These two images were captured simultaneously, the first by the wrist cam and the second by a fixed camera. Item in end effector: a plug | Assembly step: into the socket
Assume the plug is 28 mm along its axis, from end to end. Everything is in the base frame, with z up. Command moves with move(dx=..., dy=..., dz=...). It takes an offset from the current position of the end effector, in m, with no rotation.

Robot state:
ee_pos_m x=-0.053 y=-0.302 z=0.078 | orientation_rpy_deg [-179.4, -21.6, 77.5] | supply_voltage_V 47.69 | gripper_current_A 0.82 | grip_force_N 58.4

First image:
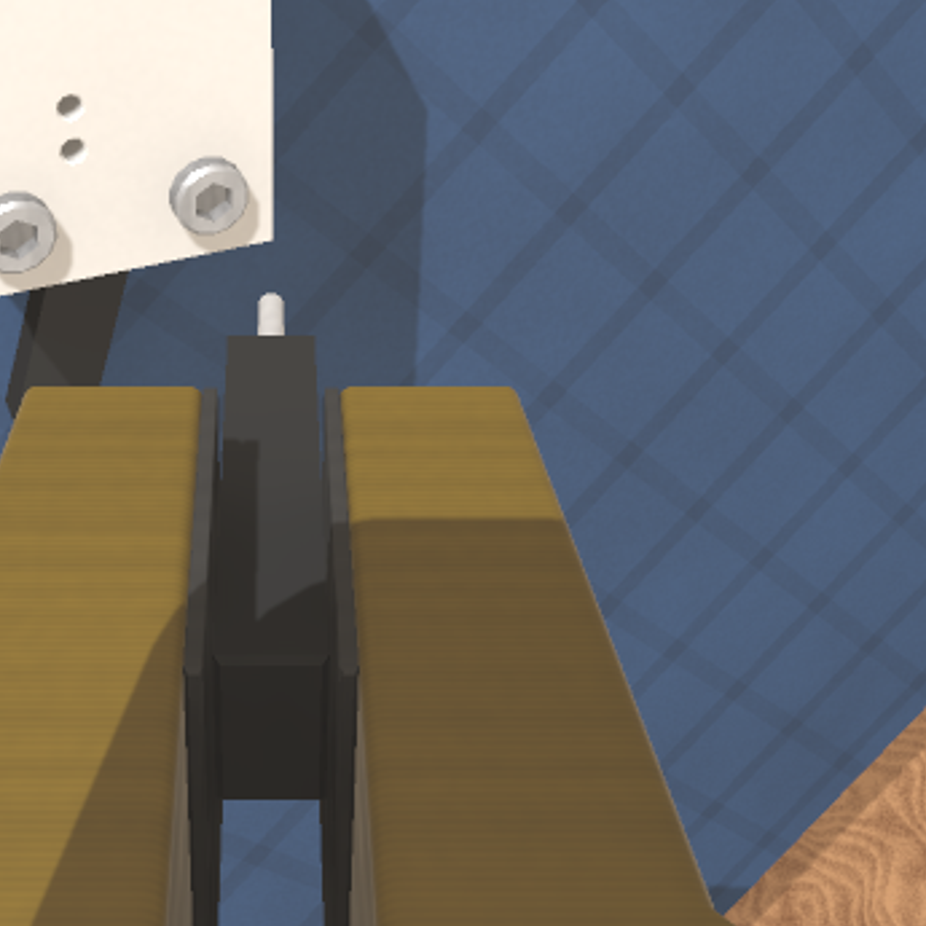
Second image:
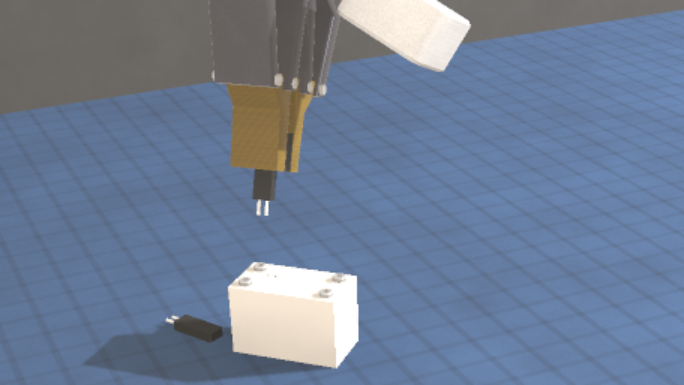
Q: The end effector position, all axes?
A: x=-0.053 y=-0.302 z=0.078

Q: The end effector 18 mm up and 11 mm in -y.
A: move(dx=0.000, dy=-0.011, dz=0.018)
